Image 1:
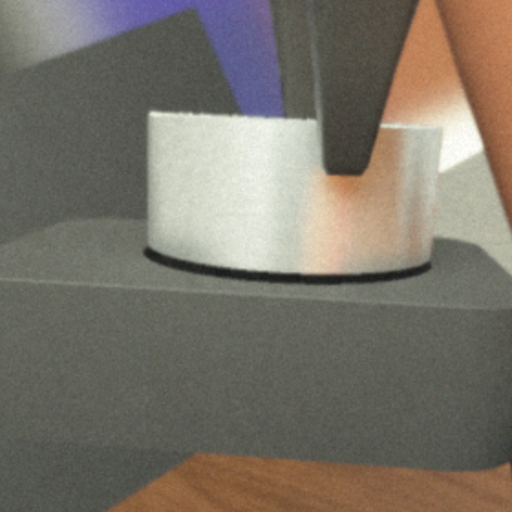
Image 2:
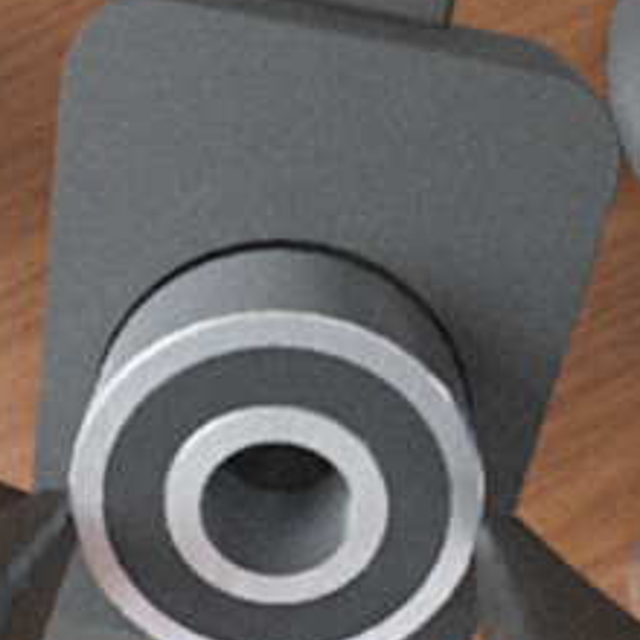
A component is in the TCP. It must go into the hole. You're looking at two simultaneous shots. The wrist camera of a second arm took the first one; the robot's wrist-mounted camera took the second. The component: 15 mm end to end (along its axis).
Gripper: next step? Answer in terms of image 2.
It's lined up and straight, so slide it straight in.
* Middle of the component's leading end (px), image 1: [289, 246]
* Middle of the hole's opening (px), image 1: [287, 254]
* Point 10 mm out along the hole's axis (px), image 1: [291, 173]
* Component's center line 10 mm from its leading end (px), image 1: [293, 163]
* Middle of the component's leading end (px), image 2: [280, 431]
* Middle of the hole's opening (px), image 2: [282, 425]
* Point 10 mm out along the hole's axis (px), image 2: [279, 473]
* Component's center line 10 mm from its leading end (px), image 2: [278, 481]
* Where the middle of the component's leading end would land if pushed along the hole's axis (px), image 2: [281, 426]
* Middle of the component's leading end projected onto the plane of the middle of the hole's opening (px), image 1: [288, 254]
